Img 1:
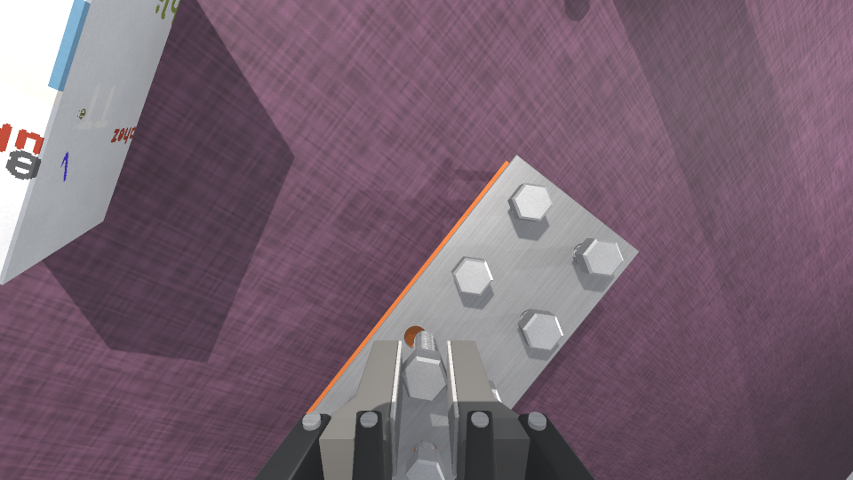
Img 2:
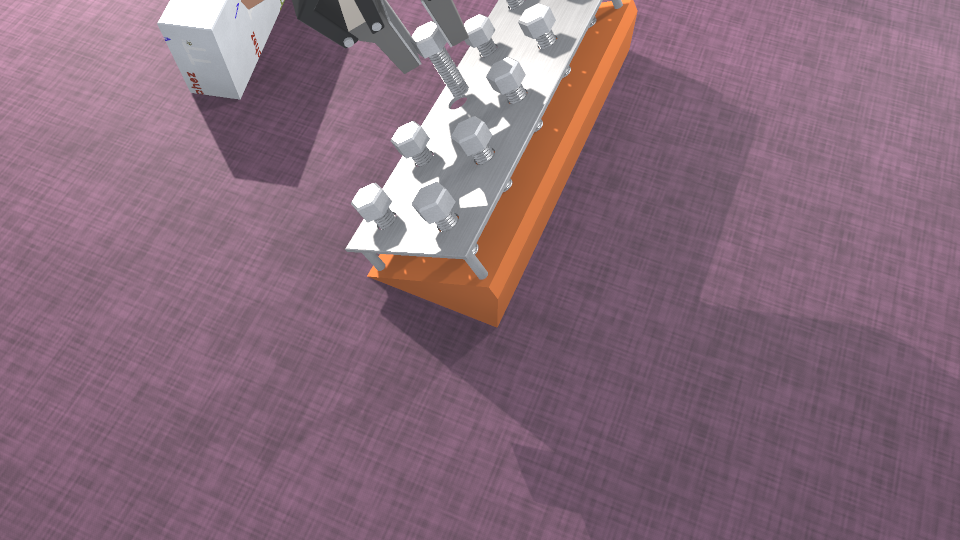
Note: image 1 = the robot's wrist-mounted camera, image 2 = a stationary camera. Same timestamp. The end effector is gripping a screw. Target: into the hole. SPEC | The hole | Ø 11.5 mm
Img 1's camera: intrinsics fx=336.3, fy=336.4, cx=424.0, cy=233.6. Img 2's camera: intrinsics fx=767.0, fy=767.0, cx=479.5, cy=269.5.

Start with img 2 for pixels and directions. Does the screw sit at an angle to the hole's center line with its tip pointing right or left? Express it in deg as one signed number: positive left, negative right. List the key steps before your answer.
Tip at (460, 91)
30 mm back along its center line: (433, 47)
If it were straight, that would be at (432, 47)
The difference has a component of 0.6 px right
At about 1.98 px/mm, that's 0.6 / 1.98 = 0.3 mm
Its back end leans asin(0.3 / 30) = 1° that way, so its tip points left
Final answer: 1
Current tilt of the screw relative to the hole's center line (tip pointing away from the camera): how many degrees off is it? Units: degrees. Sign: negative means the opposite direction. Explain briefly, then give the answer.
Tip at (460, 91)
30 mm back along its center line: (433, 47)
If it were straight, that would be at (432, 47)
The difference has a component of 0.7 px closer to the camera
At about 0.89 px/mm, that's 0.7 / 0.89 = 0.8 mm
Its back end leans asin(0.8 / 30) = 2° that way, so its tip points farther from the camera
Final answer: 2
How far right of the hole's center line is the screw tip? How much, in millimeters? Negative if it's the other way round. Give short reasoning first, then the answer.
Tip at (460, 91), hole at (457, 102)
Gap along the axis ≈ 4.4 mm
Pushed straight in, it lands at (464, 97)
Its miss has a component of 8.2 px right
Scale that way ≈ 1.87 px/mm
Offset = 8.2 / 1.87 = 4.4 mm
Final answer: 4.4
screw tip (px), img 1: (424, 340)
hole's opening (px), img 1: (415, 337)
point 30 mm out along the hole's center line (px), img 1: (412, 361)
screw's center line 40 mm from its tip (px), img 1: (424, 380)
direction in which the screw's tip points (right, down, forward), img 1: [0.00, -0.05, 1.00]
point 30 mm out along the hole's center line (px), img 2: (429, 58)
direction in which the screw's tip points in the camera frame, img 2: [0.44, 0.59, 0.68]
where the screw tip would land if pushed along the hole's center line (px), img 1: (424, 337)
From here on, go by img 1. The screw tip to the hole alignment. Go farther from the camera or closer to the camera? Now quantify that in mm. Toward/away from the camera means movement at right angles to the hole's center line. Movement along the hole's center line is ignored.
farther, 0.4 mm
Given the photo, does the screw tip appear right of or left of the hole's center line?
right
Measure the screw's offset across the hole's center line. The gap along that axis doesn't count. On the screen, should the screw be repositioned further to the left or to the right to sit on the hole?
It should be repositioned further to the left.
